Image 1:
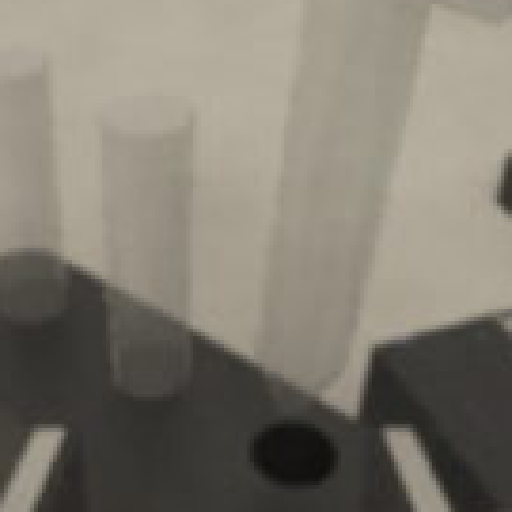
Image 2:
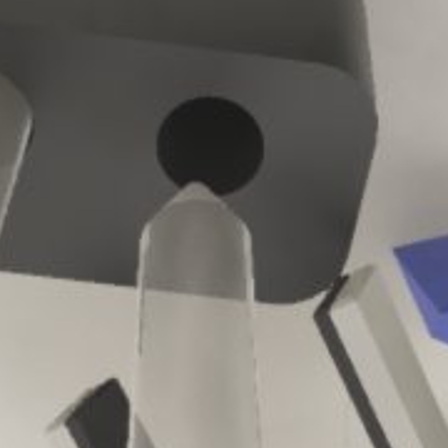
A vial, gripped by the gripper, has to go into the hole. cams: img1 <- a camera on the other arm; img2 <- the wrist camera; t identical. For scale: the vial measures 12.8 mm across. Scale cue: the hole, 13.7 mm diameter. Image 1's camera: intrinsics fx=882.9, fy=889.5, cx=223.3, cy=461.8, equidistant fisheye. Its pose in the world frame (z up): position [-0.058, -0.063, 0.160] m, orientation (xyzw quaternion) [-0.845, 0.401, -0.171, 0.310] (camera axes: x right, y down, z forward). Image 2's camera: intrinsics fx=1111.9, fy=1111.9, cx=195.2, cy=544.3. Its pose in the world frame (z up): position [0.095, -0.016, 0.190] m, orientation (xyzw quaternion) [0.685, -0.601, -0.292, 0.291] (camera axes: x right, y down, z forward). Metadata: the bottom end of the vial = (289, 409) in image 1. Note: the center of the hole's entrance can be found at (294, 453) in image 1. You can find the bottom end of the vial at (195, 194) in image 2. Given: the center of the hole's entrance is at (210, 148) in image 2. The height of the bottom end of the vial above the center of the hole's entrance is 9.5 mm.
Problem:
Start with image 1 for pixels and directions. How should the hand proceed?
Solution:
Tilt the vial's rear end 3° left, pivoting on its tip. Shift the vial 2 mm right. Then push it straight in.
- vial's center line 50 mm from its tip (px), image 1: (350, 94)
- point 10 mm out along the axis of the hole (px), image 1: (300, 407)
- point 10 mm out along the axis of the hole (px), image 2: (206, 191)
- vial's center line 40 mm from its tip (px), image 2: (195, 416)
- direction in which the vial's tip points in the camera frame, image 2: [0.00, -0.75, 0.66]
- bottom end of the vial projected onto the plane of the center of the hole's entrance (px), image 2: (199, 154)
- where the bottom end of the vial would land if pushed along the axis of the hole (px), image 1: (284, 453)
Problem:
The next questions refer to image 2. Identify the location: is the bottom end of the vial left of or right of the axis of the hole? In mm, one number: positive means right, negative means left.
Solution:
-1
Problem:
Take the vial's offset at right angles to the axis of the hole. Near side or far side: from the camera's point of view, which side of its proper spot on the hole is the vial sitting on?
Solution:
Far side
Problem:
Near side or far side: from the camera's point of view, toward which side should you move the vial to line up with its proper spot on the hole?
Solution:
Near side
